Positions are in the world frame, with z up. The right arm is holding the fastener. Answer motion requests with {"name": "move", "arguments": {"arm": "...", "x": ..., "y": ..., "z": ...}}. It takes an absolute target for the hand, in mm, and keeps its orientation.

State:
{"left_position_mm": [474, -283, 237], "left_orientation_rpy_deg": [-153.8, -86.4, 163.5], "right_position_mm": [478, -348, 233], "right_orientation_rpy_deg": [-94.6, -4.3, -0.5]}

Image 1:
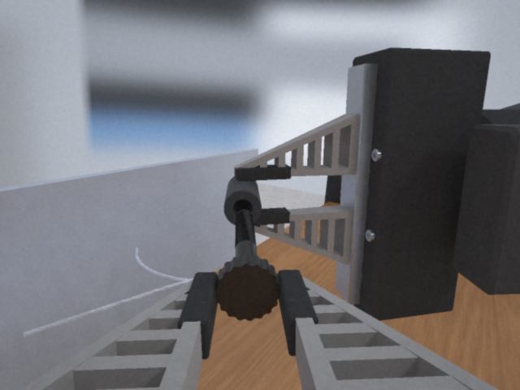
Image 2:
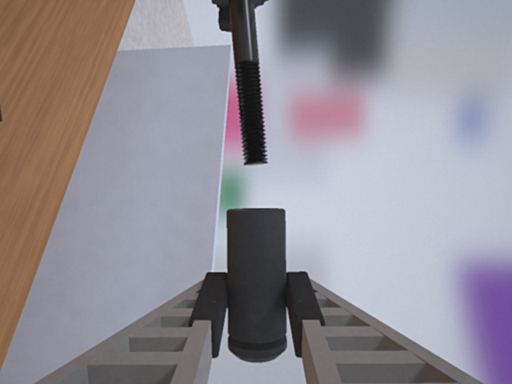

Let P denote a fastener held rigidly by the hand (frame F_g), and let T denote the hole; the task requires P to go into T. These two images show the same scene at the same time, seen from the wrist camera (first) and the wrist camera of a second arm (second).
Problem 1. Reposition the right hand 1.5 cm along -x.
{"name": "move", "arguments": {"arm": "right", "x": 463, "y": -348, "z": 233}}
